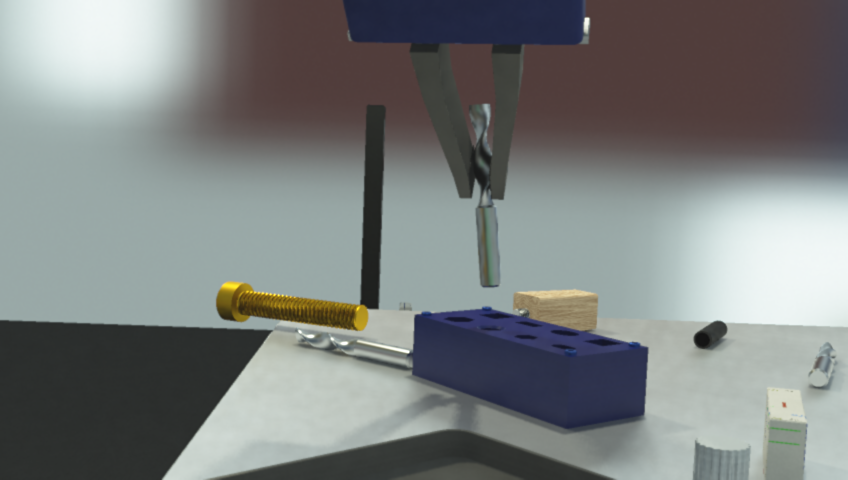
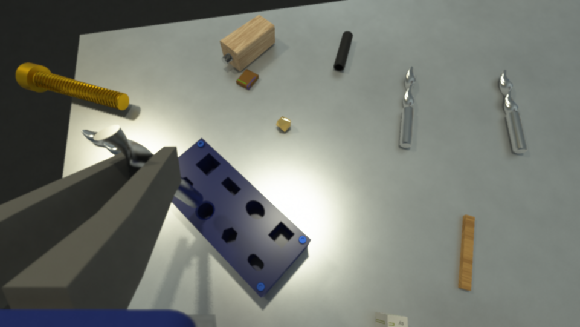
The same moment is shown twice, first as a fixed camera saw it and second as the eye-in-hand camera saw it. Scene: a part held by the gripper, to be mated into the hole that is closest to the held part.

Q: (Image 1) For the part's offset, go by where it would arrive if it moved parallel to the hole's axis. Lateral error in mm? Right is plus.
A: -1.2 mm
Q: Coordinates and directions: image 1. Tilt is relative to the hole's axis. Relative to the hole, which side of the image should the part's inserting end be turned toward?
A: Left
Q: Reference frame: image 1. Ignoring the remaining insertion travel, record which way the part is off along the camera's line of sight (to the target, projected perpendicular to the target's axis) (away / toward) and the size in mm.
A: Away, 1.9 mm
